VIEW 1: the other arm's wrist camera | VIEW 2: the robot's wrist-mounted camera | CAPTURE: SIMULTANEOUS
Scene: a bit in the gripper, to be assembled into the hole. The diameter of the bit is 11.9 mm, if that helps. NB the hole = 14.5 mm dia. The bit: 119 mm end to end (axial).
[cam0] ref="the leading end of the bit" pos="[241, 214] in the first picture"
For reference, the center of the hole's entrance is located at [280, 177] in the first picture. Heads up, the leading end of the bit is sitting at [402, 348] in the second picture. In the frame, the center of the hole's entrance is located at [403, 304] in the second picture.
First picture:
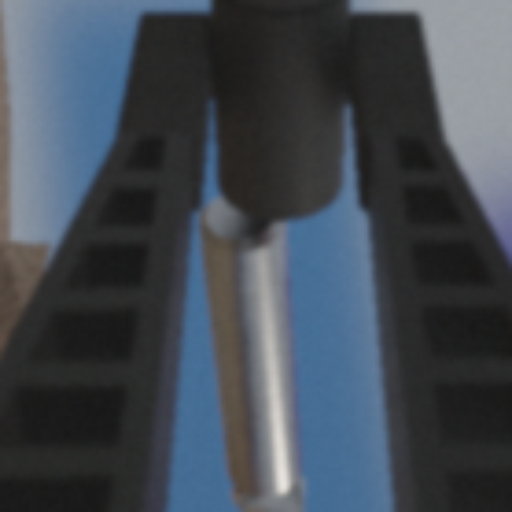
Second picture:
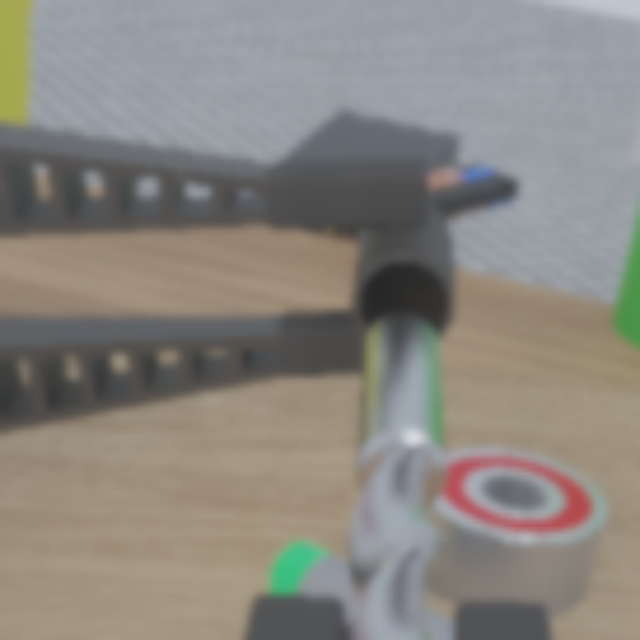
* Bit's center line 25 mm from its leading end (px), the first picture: [253, 342]
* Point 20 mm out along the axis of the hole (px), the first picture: [279, 287]
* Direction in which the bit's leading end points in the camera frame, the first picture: [-0.04, -0.85, -0.53]
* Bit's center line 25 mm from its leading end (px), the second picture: [401, 401]
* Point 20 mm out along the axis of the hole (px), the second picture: [401, 348]
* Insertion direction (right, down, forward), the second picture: [0.01, -0.47, 0.88]
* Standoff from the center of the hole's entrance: 6 mm
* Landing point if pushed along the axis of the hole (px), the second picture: [402, 334]
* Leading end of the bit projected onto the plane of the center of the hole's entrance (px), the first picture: [241, 179]
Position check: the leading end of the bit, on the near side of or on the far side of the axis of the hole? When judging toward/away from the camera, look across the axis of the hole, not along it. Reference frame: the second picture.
Far side
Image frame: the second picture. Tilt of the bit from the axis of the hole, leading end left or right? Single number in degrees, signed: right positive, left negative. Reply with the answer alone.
-1
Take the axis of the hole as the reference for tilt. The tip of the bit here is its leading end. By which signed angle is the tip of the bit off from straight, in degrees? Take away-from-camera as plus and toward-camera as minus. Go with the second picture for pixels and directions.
+3°
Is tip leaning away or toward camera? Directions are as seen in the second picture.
away
